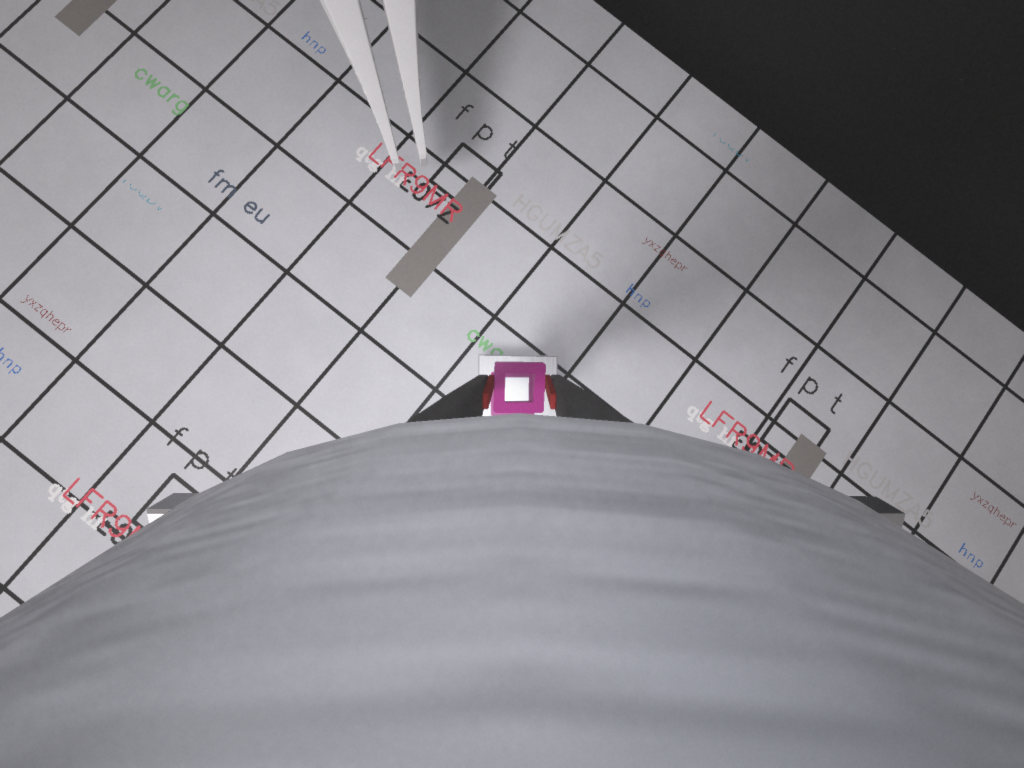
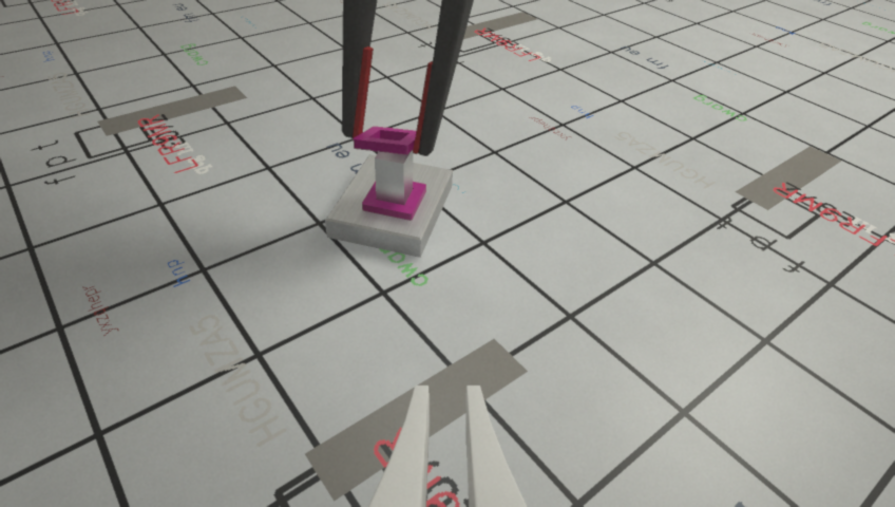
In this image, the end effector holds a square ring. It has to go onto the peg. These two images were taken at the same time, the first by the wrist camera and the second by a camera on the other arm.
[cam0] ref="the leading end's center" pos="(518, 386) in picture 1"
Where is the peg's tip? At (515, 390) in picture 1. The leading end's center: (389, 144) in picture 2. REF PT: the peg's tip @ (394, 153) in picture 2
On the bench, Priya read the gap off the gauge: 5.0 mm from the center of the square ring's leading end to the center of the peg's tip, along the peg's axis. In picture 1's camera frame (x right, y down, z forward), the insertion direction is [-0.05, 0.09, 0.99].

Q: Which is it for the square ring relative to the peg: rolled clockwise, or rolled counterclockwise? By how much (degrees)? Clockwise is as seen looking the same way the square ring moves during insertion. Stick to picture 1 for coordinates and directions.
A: 0°

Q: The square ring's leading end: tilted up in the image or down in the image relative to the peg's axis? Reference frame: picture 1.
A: Up

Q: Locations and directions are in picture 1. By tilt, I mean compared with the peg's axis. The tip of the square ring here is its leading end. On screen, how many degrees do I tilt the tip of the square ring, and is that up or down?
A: 16°, down

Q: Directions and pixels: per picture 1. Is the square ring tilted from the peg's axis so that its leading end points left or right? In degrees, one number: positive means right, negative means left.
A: -4

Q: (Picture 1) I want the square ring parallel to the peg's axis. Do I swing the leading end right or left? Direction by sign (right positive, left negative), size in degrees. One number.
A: 4

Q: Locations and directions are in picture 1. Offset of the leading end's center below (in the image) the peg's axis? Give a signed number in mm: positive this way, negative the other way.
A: -2

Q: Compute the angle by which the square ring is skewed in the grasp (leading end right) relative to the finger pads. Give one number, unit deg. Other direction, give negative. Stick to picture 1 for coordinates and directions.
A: -8
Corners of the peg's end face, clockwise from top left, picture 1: (501, 377), (528, 377), (528, 404), (501, 404)
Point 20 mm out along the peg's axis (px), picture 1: (518, 387)
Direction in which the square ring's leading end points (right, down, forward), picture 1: [-0.12, -0.19, 0.97]
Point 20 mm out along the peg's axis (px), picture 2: (393, 110)
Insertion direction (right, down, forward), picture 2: [-0.05, 0.73, 0.68]
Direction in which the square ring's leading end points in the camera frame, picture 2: [-0.04, 0.90, 0.44]
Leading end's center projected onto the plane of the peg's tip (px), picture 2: (389, 154)
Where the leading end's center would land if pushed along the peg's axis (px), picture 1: (517, 387)

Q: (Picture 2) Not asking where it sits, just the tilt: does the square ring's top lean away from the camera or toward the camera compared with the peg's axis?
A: Away

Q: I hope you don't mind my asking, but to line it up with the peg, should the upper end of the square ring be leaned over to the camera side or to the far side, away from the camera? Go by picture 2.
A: Camera side
